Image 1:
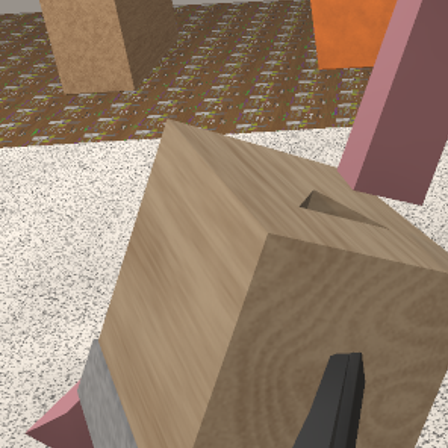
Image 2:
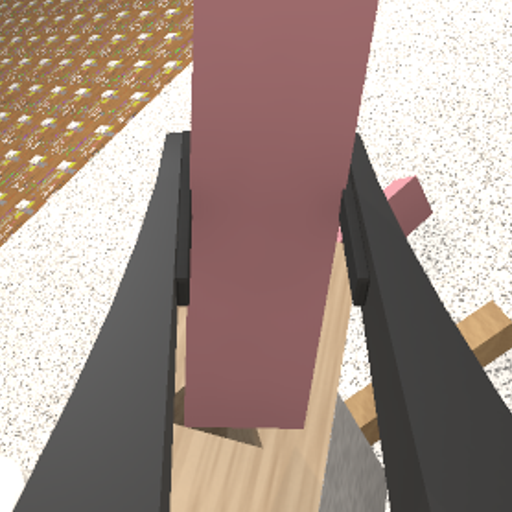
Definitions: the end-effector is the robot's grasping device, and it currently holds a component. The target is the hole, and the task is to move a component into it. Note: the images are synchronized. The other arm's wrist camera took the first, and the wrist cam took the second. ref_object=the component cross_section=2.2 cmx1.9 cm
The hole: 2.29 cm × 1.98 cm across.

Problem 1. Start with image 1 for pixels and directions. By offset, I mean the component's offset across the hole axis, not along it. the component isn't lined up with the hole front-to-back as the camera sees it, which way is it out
back, away from the camera
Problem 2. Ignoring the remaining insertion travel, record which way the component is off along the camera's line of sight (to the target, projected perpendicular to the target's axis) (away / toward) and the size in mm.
Away, 1.5 mm
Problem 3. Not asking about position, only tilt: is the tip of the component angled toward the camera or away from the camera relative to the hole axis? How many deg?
Toward, 2°
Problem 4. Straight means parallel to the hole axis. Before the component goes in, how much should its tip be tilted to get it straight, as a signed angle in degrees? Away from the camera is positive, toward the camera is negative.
+2°
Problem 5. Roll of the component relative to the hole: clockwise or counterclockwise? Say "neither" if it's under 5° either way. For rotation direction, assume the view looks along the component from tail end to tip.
Counterclockwise
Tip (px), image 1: (371, 188)
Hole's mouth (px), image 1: (334, 208)
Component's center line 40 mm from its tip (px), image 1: (434, 16)
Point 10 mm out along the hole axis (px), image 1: (350, 167)
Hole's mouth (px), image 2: (214, 401)
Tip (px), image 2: (242, 396)
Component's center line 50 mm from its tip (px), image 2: (261, 202)
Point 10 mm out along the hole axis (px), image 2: (214, 372)
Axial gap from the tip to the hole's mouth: 6.9 mm
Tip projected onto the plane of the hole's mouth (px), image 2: (241, 416)
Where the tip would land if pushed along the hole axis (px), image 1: (360, 216)
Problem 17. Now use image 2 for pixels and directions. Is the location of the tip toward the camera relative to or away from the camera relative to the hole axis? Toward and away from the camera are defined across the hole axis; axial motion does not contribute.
Toward
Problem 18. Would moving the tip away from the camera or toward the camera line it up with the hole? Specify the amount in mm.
Away, 2.8 mm
